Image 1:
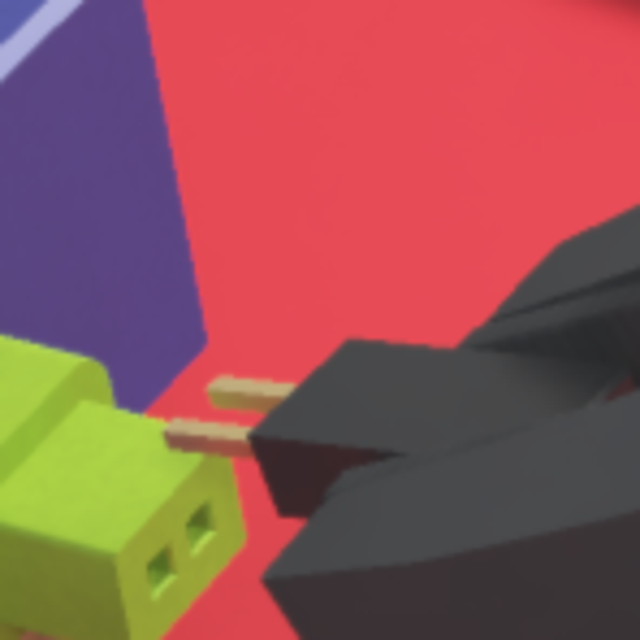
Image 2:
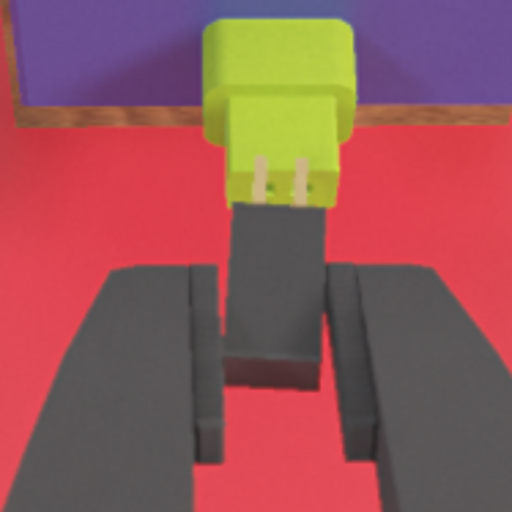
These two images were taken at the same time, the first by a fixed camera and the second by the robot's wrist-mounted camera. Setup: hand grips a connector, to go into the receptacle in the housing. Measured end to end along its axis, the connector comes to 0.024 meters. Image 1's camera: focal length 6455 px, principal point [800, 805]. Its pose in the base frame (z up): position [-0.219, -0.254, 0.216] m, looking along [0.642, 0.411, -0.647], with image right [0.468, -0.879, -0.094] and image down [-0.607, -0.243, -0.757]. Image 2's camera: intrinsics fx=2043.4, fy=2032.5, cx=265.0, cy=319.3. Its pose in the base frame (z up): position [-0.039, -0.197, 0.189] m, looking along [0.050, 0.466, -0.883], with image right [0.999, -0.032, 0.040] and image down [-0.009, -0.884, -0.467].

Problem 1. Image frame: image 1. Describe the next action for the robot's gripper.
Swing the connector's rear end 5.9° toward the bottom of the picture and 12.1° to the far side, pivoting on its tip. Shift the connector 6.3 mm toward the bottom of the picture and 6.8 mm to the far side. Then guide it straight in.
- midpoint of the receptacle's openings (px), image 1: [181, 549]
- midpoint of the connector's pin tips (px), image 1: [193, 412]
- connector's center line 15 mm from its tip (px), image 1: [440, 440]
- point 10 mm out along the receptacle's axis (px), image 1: [360, 597]
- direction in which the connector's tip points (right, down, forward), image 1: [-0.80, -0.12, 0.59]
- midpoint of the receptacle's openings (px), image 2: [282, 189]
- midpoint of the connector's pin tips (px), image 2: [281, 161]
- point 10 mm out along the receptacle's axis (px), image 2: [286, 284]
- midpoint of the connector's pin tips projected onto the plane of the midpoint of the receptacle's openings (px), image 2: [280, 134]
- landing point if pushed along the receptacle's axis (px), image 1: [143, 399]

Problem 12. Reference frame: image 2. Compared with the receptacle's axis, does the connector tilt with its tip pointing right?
yes
